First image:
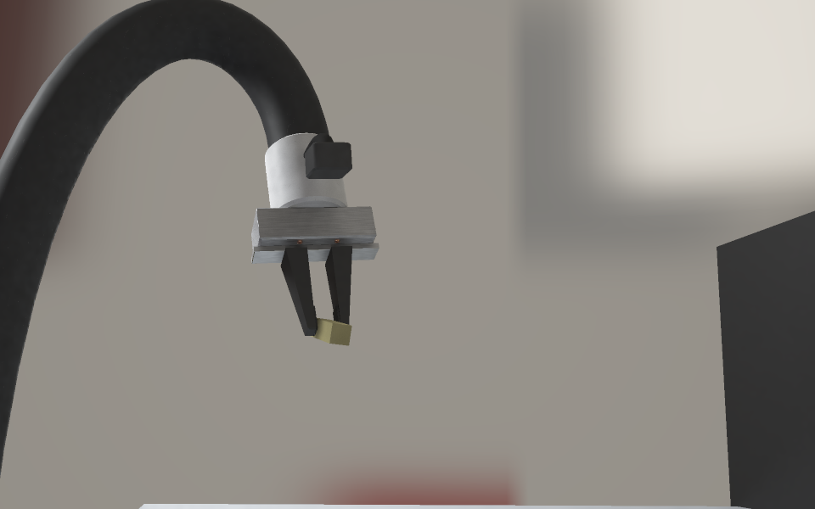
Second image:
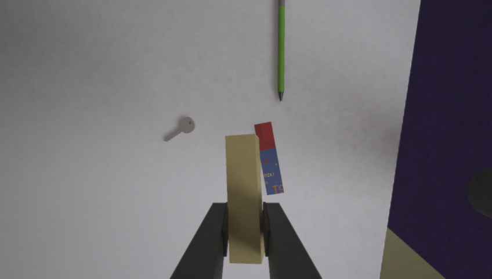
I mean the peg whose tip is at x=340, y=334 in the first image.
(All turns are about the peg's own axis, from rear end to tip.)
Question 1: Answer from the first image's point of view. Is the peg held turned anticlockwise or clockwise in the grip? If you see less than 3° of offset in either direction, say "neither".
Clockwise
